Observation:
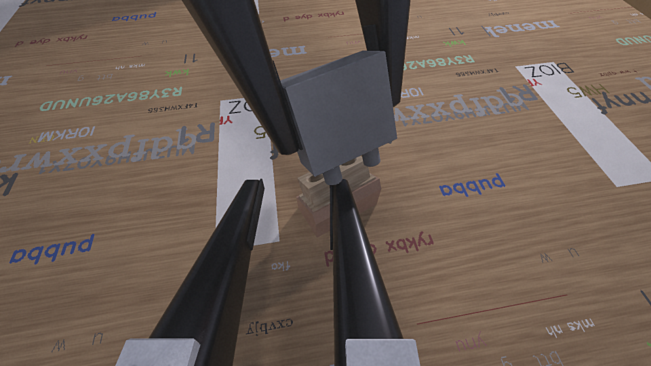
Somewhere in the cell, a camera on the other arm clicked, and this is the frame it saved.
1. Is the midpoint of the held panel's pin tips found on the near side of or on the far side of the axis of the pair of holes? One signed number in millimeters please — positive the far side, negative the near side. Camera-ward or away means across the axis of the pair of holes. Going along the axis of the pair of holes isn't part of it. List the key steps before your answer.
Tip at (353, 172), pair of holes at (331, 168)
Gap along the axis ≈ 7.0 mm
Pushed straight in, it lands at (356, 185)
Its miss has a component of 22.2 px to the near side
Scale that way ≈ 1.05 px/mm
Offset = 22.2 / 1.05 = 21.1 mm
Answer: -21.1

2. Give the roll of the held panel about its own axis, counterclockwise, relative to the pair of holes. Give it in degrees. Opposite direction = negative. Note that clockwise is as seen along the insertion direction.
-3

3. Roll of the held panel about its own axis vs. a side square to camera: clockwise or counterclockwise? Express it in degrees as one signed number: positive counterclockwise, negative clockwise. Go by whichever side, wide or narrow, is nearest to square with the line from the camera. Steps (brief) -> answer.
Across its tip, its midline runs from (326, 184) to (379, 159)
Square to the camera, that would run from (324, 179) to (383, 164)
So it's rolled about 23° counterclockwise
Answer: 23
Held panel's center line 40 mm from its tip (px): (331, 80)
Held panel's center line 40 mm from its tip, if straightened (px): (331, 80)
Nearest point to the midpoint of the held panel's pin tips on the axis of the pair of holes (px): (328, 156)
